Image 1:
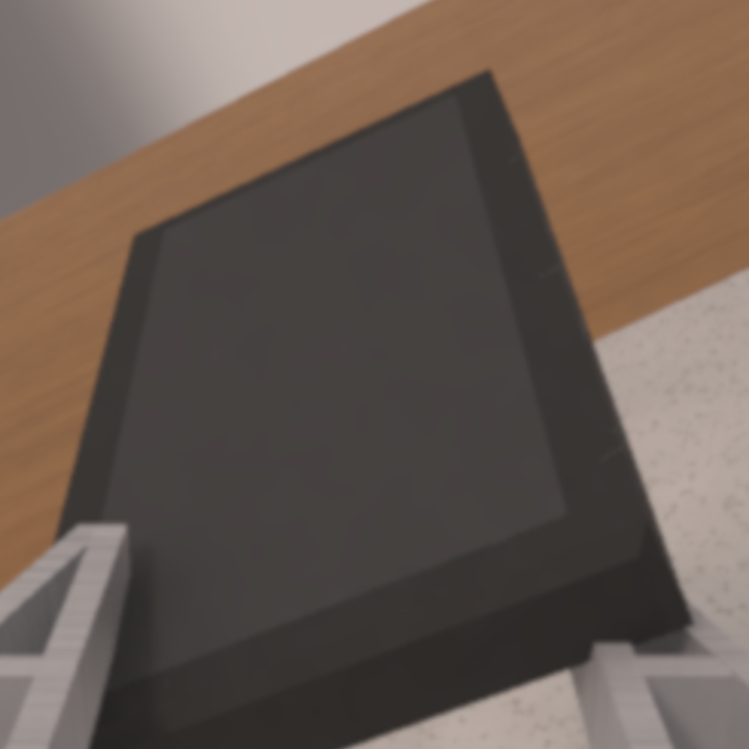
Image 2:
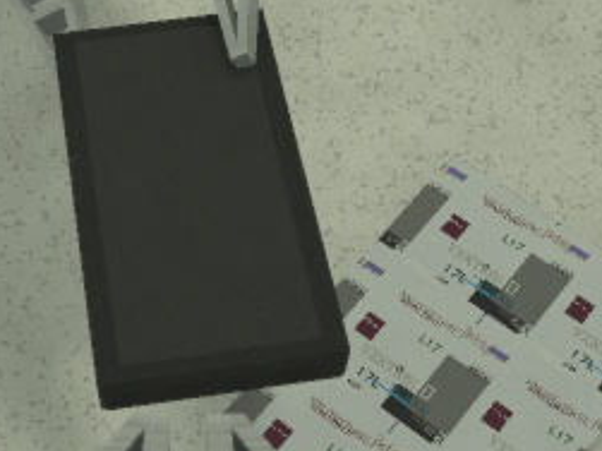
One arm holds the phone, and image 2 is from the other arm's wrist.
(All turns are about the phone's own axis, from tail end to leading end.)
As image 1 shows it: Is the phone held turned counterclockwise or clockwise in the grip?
Counterclockwise
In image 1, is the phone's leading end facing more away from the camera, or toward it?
Away
